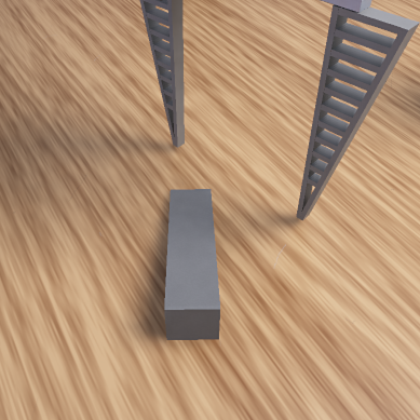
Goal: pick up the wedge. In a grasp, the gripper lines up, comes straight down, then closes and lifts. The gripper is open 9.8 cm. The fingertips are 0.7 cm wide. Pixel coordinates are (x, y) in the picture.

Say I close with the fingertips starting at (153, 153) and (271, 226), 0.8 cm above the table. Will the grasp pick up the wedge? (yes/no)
no
